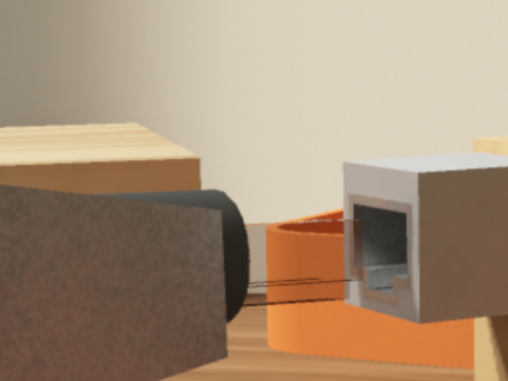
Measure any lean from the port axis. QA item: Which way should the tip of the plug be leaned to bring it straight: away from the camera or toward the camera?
The tip should be leaned 1.8° toward the camera.
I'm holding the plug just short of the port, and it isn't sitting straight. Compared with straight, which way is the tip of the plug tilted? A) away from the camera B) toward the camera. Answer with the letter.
A
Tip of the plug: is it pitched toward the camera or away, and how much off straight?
Away, 1.8°
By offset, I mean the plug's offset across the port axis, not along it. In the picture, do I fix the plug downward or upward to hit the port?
Fix it upward in the picture.
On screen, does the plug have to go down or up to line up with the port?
Up
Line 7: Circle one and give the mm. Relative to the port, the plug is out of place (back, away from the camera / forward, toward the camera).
Back, away from the camera, 1 mm
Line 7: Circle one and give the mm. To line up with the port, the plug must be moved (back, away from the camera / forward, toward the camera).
Forward, toward the camera, 1 mm
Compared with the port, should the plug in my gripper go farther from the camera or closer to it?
It should go closer to the camera.
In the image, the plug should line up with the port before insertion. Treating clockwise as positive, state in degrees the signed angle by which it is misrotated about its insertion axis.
-6.0°
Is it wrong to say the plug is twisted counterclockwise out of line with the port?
No
